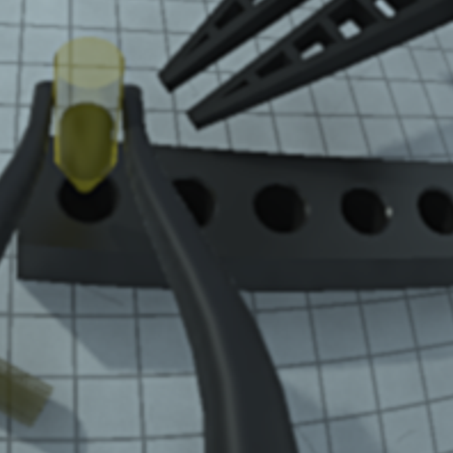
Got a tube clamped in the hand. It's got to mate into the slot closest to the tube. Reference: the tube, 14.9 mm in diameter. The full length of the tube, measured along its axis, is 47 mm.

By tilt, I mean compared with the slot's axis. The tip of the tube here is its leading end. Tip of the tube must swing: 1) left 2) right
1
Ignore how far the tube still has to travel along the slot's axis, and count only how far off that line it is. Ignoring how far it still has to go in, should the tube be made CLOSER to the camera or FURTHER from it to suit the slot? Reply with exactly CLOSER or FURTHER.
FURTHER
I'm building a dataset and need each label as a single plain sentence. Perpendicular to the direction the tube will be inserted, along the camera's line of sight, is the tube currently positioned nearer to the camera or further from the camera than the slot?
It is positioned nearer to the camera.
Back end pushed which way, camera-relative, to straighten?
Toward the camera.
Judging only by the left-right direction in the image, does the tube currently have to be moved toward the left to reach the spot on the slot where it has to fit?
No
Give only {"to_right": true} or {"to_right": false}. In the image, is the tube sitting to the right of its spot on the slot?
{"to_right": false}
